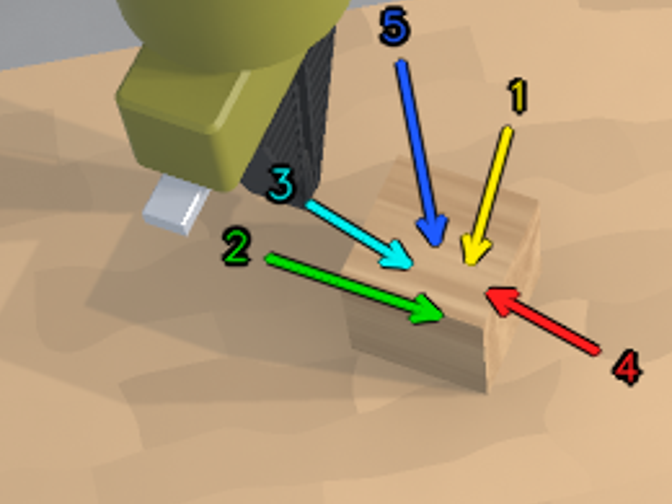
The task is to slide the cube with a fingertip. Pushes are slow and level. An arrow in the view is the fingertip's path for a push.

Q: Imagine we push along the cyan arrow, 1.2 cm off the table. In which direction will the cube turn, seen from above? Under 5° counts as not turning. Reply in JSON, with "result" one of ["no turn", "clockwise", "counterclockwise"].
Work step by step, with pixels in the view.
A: The push goes from (310, 204) to (406, 263).
In the view, it goes mostly right.
The center of mass is at (443, 275). Projected to the push's height, it's at (444, 289).
The push's line passes through the center of mass.
Pushing right, through the center of mass, slides it with almost no turn.
Answer: {"result": "no turn"}
